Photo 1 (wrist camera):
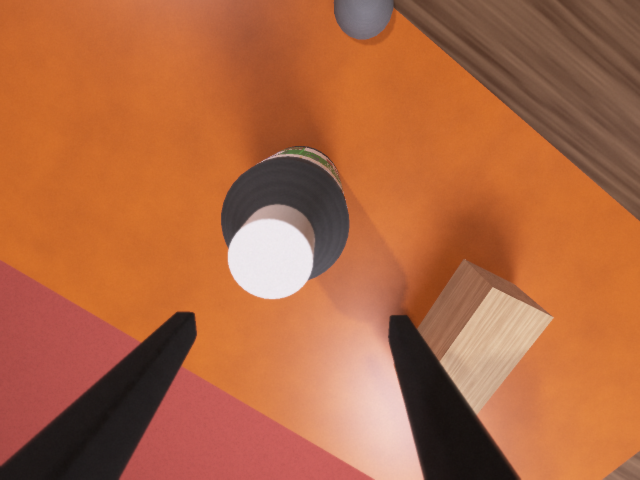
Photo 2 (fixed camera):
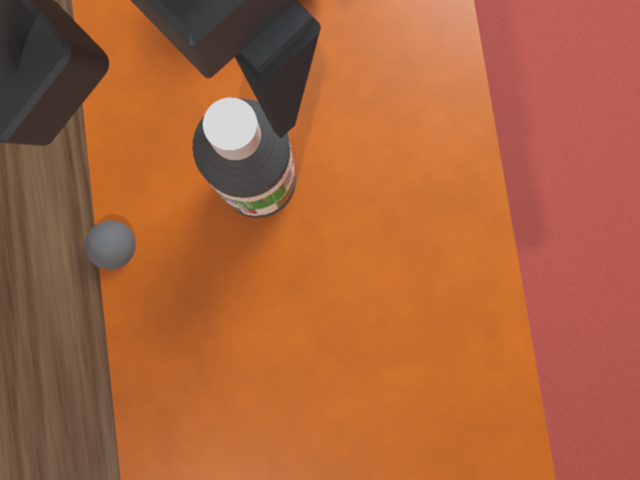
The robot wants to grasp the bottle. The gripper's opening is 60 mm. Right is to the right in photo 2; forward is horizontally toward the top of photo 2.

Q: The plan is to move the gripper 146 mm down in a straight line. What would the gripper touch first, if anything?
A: The bottle
